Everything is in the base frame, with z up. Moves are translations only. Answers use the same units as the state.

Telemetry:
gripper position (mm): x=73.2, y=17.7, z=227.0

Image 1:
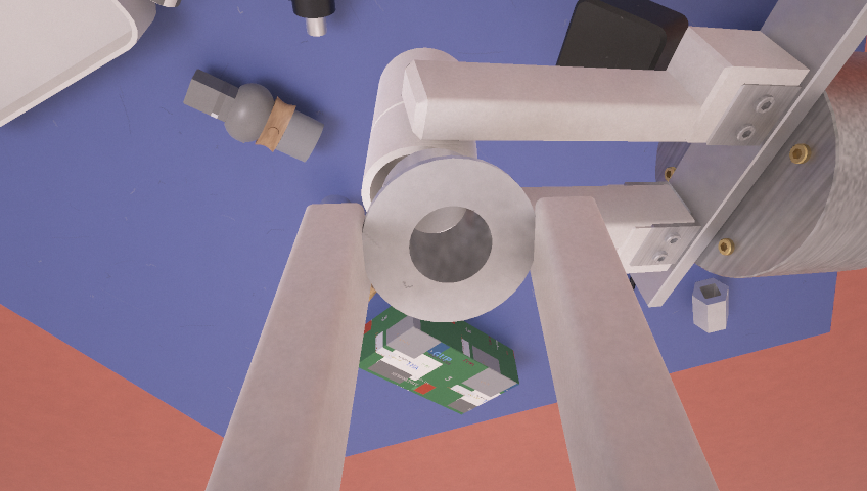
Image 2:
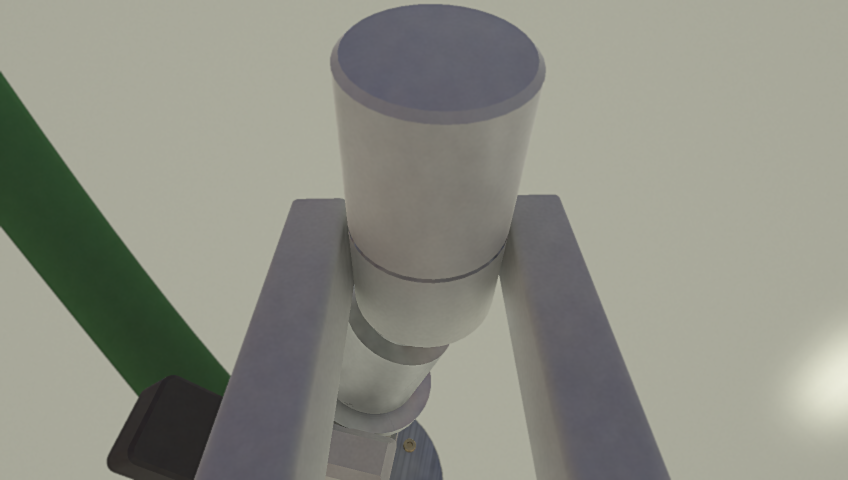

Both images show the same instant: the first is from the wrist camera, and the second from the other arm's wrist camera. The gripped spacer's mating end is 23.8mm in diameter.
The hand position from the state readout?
x=73.2, y=17.7, z=227.0
